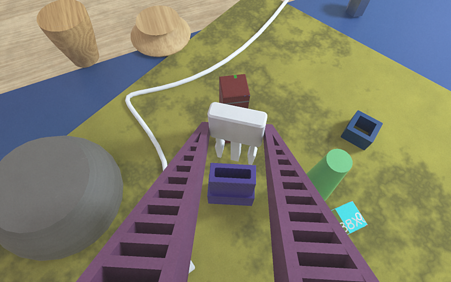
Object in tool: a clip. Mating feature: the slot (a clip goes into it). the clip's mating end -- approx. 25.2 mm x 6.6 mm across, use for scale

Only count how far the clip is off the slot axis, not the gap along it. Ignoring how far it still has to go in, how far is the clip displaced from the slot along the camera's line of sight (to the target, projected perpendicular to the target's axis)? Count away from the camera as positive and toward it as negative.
+2 mm
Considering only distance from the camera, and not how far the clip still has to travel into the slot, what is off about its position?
It is too far from the camera
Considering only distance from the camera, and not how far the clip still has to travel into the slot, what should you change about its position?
Move it closer to the camera
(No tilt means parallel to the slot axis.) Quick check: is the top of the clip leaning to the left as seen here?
Yes.
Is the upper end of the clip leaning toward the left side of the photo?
Yes
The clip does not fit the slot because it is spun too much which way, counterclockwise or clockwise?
clockwise
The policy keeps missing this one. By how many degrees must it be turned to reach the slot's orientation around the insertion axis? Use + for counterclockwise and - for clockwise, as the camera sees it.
12°
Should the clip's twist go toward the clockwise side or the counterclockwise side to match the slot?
counterclockwise
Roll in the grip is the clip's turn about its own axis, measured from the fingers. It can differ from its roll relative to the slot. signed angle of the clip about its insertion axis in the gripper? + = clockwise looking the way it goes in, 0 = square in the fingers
+12°
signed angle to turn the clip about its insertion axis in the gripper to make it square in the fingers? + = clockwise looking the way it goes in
-12°
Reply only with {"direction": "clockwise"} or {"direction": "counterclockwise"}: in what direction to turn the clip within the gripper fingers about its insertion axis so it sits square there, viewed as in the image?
{"direction": "counterclockwise"}
